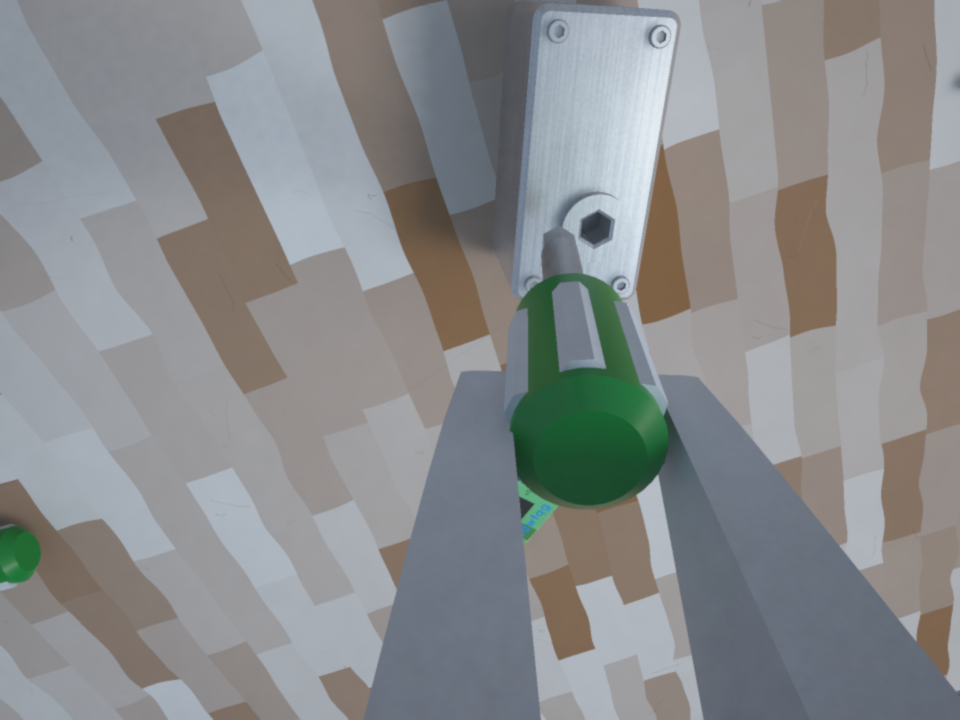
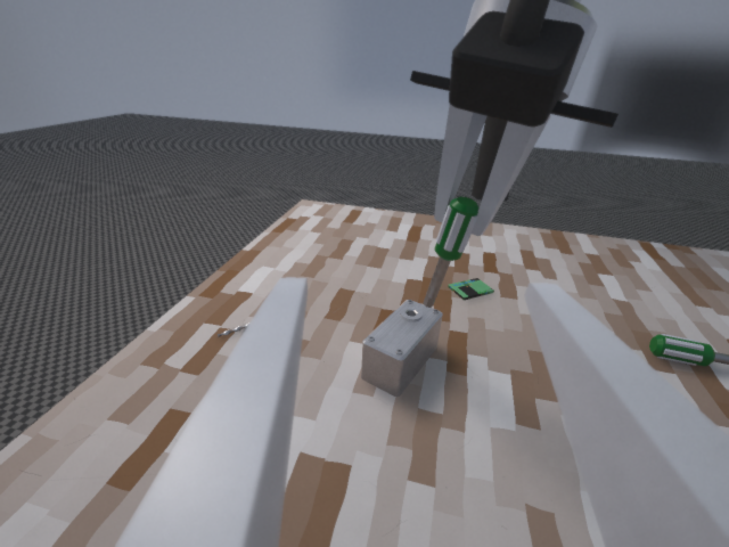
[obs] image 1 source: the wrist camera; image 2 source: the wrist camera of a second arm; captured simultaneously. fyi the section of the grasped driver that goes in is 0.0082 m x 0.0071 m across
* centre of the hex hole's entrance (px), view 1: (596, 229)
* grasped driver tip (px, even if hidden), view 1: (557, 242)
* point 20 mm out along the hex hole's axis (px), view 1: (620, 256)
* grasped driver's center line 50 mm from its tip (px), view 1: (570, 327)
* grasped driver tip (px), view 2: (427, 304)
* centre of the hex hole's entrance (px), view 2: (411, 312)
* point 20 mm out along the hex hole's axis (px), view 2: (413, 291)
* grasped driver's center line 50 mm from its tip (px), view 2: (447, 252)
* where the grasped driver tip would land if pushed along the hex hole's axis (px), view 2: (425, 319)
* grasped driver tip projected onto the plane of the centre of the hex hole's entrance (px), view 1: (545, 224)
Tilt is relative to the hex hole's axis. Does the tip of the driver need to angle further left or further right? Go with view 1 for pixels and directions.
Further left
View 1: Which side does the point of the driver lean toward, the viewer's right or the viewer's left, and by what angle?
The viewer's right, 11°
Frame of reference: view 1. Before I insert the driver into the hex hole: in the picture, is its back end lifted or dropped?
Lifted
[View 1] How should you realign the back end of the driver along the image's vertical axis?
Tilt it down
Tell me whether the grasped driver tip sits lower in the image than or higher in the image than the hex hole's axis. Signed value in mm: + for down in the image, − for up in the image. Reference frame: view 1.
-1.9
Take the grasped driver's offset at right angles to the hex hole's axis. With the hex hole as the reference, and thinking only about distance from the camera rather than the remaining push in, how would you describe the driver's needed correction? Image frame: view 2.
Further from the camera
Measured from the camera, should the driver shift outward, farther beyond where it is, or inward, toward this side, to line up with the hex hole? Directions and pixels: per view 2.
Outward
